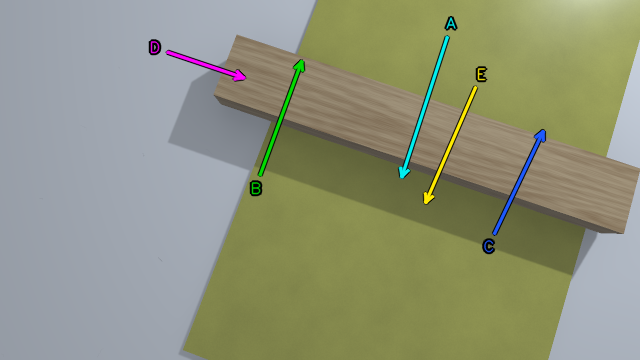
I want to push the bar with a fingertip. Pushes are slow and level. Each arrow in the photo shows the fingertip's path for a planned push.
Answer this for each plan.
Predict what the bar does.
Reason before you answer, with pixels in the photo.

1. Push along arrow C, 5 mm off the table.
Center of mass: [420, 134]
Path: [494, 233] to [543, 131]
Looking along the push, its line passes 74 mm right of the center of mass.
Pushing on the right turns it counterclockwise.
Answer: It slides, and turns counterclockwise by about 25° (seen from above).
